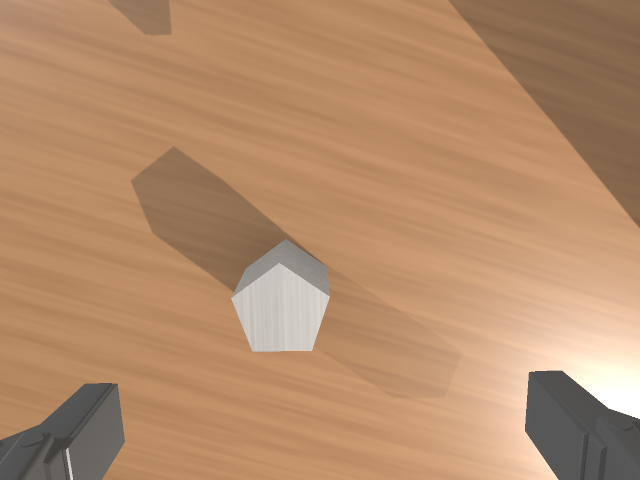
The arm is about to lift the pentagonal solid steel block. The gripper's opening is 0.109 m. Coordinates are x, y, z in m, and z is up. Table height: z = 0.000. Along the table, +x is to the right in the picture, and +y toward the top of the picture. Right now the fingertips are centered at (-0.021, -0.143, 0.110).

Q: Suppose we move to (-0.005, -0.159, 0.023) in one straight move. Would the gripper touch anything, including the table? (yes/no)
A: no

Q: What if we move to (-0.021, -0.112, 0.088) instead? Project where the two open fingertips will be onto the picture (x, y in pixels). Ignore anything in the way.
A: (141, 276) and (504, 266)

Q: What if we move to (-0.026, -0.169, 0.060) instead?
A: (163, 400) and (451, 392)

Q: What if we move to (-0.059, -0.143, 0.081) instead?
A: (37, 363) and (372, 354)

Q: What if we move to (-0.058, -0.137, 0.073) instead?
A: (51, 336) and (373, 327)
